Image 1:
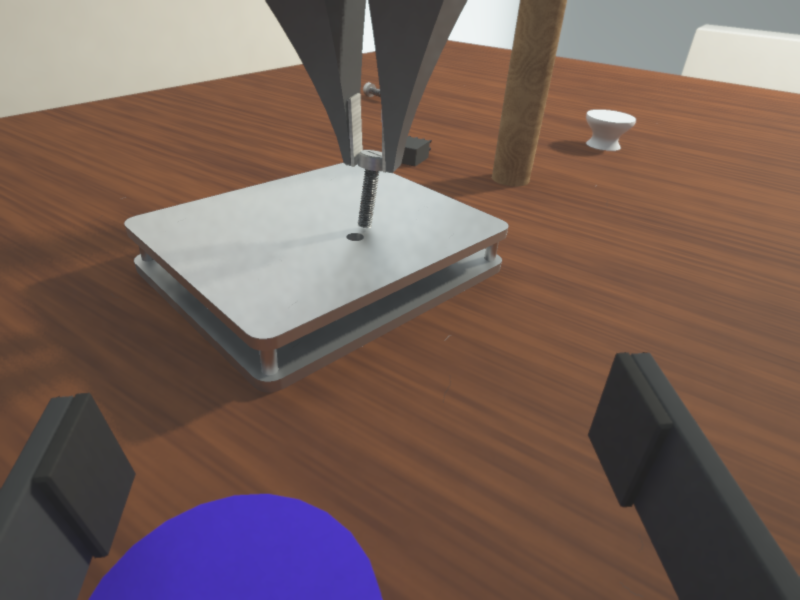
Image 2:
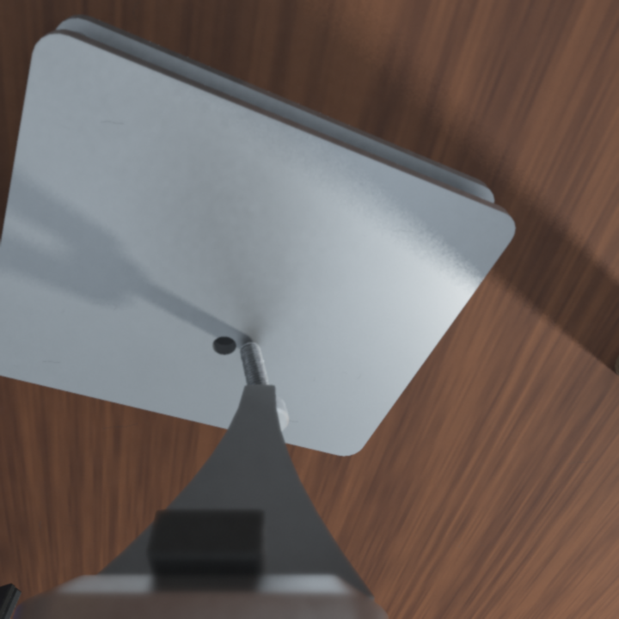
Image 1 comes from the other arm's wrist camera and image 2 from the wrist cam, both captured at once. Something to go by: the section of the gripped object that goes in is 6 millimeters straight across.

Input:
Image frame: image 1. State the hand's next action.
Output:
Swing the gripped object's tail end 6° left and 6° toward the camera, pivoting on its tip. Move the gripped object 3.5 mm left and 6.5 mm toward the camera. Then slide it straight in.
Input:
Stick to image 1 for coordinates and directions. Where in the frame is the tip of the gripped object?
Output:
(364, 225)
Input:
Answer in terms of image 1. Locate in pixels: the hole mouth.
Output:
(355, 236)
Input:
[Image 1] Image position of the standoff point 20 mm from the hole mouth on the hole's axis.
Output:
(355, 187)
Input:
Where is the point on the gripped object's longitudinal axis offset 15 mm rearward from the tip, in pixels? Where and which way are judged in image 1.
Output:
(369, 188)
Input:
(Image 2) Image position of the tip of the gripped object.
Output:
(249, 349)
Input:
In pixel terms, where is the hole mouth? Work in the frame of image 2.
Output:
(224, 345)
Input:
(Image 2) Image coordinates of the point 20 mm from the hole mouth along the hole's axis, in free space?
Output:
(221, 394)
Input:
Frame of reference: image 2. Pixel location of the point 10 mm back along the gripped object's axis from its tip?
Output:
(255, 373)
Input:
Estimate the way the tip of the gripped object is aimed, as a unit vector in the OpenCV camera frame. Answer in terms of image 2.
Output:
[-0.22, -0.62, 0.75]
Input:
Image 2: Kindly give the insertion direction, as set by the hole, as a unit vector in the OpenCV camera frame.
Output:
[-0.07, -0.59, 0.80]
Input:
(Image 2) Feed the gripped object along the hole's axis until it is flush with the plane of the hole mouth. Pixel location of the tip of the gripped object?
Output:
(249, 345)
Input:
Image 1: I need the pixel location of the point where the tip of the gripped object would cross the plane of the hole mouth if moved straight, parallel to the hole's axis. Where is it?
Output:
(364, 229)
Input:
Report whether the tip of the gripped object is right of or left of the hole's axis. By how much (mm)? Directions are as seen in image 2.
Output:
Right, 7.4 mm
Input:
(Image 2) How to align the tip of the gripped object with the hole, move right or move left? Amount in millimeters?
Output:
Left, 7.4 mm
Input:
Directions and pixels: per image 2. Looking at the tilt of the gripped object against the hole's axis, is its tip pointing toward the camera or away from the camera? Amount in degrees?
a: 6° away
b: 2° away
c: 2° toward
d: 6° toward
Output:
c
